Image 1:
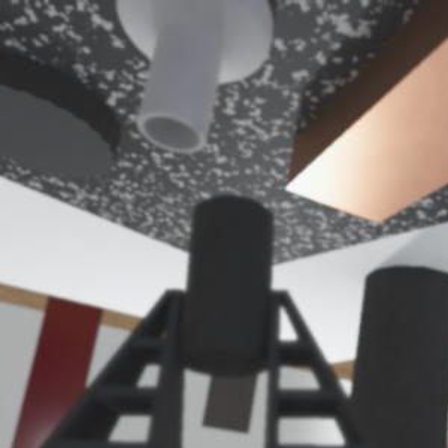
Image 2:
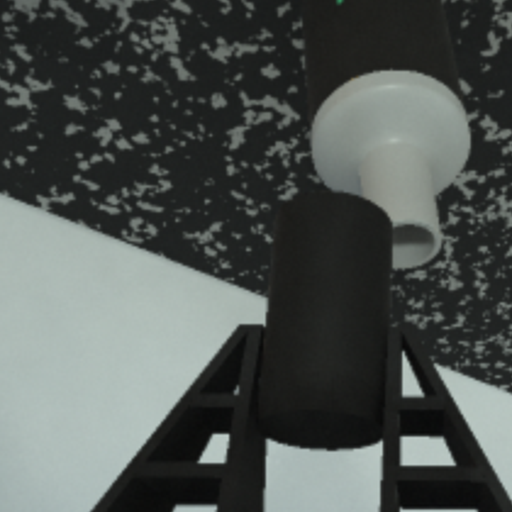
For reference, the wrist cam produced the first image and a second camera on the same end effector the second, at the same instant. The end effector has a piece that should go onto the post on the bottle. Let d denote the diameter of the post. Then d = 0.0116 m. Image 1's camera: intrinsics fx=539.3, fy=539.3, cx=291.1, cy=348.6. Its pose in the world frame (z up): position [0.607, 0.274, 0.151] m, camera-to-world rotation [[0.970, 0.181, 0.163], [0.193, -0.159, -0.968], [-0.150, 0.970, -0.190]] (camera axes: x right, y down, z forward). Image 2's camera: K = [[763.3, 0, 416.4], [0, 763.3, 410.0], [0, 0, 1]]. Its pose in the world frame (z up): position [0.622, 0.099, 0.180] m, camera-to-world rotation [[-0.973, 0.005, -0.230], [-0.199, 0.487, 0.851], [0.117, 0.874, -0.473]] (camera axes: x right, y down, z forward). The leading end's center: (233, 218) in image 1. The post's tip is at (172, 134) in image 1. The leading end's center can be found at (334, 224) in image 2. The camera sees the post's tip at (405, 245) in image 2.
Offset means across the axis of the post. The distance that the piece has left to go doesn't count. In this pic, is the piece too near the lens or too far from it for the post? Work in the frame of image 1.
Too far
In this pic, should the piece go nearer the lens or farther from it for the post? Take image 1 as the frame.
Nearer
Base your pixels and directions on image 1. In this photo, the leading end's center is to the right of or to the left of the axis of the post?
right
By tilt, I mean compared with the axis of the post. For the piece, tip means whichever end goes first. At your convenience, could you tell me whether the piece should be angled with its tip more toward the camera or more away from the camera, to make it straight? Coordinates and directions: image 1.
Toward
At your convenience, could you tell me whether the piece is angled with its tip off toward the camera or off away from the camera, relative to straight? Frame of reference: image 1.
Away
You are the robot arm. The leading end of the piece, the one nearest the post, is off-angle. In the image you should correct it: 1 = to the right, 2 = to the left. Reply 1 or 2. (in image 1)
1
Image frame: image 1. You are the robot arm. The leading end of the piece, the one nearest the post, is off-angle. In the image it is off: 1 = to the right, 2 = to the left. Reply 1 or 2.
2
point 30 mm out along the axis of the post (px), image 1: (135, 304)
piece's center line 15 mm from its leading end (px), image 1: (229, 290)
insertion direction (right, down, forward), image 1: [0.15, -0.97, 0.19]
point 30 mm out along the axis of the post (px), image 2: (429, 414)
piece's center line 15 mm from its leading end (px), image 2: (328, 325)
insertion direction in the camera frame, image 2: [-0.12, -0.87, 0.47]
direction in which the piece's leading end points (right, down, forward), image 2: [0.02, -0.94, 0.34]
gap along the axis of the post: 7.3 mm
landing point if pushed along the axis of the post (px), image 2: (331, 184)
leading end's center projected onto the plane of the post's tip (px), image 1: (240, 183)
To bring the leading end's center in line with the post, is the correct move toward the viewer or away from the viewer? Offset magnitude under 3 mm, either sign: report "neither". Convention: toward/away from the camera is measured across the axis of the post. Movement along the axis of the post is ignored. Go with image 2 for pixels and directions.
away
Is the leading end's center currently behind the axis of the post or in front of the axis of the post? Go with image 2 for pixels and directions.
in front
